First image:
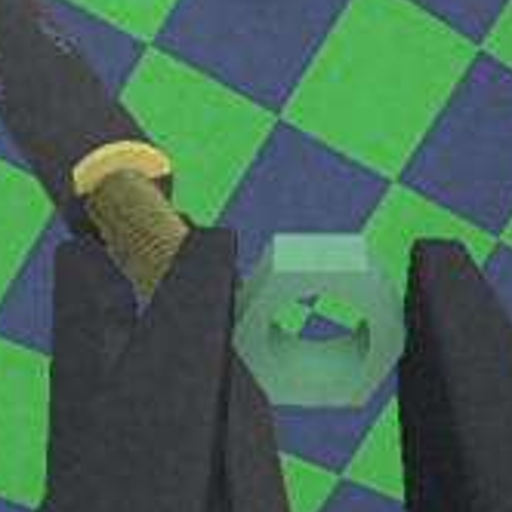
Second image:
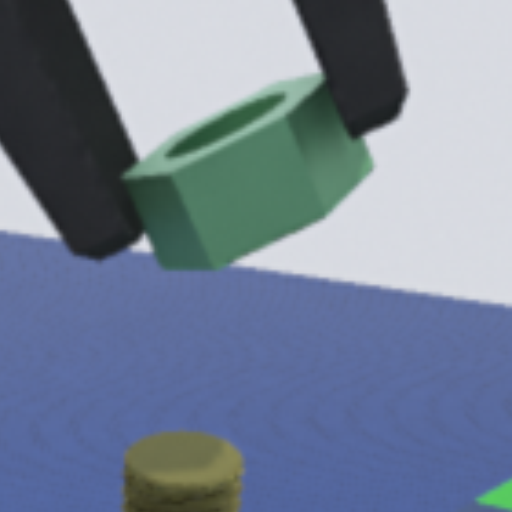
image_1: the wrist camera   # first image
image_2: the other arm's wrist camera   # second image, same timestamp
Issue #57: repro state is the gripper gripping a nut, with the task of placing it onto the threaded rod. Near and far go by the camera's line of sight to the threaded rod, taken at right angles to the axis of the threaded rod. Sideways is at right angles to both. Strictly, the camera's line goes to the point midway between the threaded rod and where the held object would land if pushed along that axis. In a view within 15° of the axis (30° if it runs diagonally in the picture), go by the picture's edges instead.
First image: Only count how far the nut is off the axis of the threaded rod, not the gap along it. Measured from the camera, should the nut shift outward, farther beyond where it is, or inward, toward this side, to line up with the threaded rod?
Outward
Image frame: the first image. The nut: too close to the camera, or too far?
Too close
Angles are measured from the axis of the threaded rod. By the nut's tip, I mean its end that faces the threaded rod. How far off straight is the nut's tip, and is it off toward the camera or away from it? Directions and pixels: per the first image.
21.2°, away from the camera
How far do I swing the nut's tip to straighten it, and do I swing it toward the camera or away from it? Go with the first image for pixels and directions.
21.2°, toward the camera
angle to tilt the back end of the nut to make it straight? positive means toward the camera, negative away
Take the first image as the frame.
-21.2°
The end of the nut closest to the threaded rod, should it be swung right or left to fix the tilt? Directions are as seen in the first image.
It should be swung left.
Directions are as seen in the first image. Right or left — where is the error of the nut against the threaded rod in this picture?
Right
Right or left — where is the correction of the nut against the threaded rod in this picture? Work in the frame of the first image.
Left
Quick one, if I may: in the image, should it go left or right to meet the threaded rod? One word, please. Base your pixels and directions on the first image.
left
